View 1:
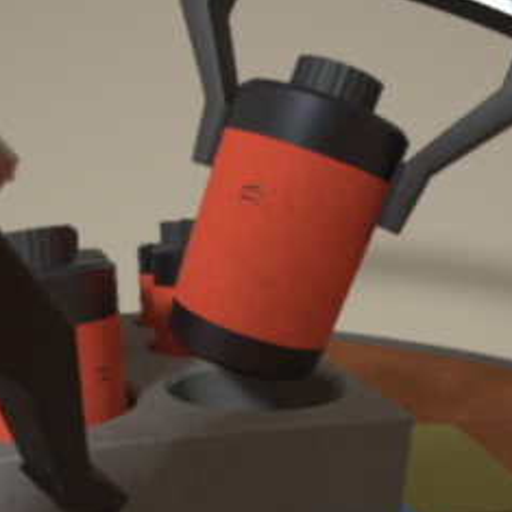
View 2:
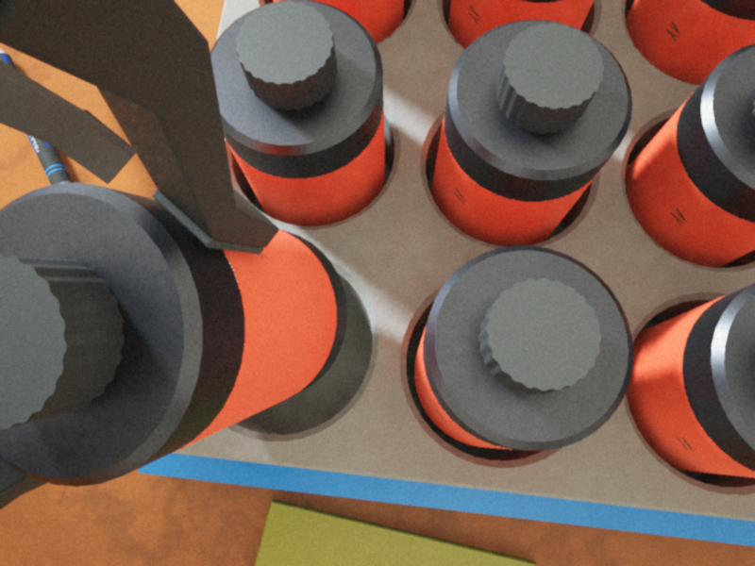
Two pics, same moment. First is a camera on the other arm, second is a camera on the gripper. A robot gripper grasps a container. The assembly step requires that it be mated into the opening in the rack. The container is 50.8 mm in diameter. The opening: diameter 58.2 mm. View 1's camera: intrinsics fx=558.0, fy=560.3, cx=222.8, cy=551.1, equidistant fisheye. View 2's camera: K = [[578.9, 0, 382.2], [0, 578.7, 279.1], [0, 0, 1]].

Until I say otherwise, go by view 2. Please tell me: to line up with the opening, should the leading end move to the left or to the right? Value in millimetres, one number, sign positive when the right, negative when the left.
1.8

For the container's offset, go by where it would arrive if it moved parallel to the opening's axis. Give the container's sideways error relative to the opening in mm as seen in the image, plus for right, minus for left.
-1.8 mm

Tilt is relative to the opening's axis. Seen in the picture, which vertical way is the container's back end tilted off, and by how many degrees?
Down, 14°

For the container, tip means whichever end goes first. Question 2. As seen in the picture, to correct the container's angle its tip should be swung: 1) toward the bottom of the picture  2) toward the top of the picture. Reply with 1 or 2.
1

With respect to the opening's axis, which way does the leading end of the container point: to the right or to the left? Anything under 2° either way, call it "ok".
Right

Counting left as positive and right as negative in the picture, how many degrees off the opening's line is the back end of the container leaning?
13°

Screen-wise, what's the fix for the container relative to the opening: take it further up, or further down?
Take it further down on the screen.

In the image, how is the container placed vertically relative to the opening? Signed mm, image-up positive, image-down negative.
+6.3 mm
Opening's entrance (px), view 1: (256, 381)
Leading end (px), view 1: (240, 347)
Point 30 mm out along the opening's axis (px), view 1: (256, 294)
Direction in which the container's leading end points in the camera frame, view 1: [-0.29, 0.72, 0.63]
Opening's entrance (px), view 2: (281, 341)
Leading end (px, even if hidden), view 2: (269, 313)
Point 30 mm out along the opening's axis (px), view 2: (261, 322)
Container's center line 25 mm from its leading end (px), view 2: (228, 317)
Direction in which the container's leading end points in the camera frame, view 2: [0.23, 0.01, 0.97]
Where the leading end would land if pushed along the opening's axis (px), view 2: (277, 321)
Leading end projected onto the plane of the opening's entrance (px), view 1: (240, 385)

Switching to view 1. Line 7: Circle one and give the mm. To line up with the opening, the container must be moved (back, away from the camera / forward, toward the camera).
Back, away from the camera, 4.0 mm

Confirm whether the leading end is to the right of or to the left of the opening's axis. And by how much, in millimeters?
5.1 mm left

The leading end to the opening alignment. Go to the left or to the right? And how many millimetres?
5.1 mm right
